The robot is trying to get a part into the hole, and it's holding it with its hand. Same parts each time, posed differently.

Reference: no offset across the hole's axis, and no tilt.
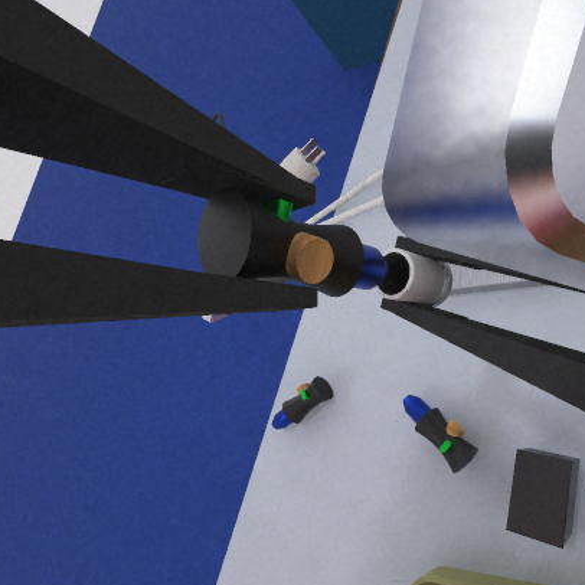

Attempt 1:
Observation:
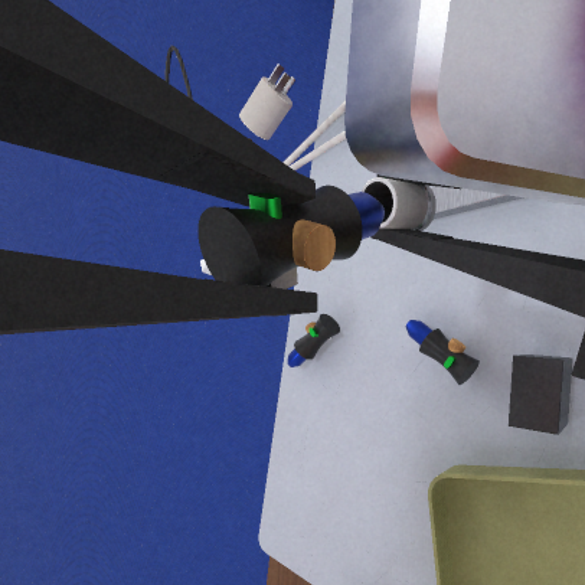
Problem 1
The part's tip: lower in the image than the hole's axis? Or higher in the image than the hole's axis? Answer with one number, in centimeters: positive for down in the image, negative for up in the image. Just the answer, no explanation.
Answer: 0.3
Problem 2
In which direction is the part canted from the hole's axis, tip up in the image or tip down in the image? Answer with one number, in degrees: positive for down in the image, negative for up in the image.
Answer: -12
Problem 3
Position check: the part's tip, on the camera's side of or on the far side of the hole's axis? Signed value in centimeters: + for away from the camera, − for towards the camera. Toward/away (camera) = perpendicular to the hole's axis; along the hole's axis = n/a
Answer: -1.1
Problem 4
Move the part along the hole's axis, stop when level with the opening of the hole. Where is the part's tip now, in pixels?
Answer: (400, 213)

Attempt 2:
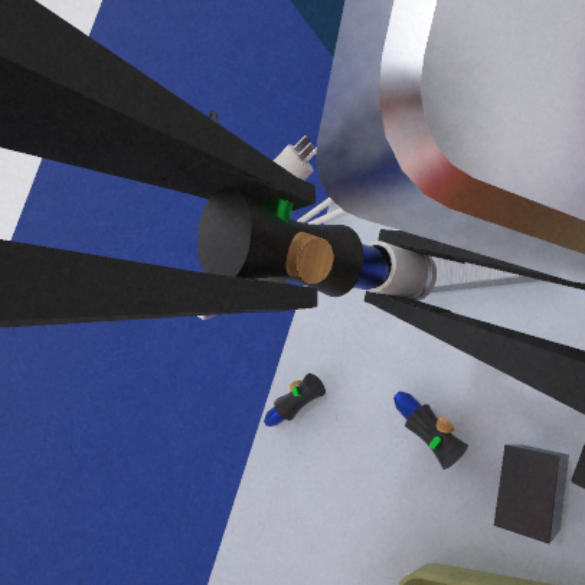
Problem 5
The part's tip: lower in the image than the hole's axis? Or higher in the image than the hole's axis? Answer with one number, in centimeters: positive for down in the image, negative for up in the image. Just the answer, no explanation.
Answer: 0.1
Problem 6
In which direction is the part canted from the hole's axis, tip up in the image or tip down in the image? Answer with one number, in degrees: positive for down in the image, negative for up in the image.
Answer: 0
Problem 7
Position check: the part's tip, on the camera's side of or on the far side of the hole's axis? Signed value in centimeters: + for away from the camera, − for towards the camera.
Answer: -0.5
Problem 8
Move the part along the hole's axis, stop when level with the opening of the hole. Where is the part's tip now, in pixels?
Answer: (385, 272)
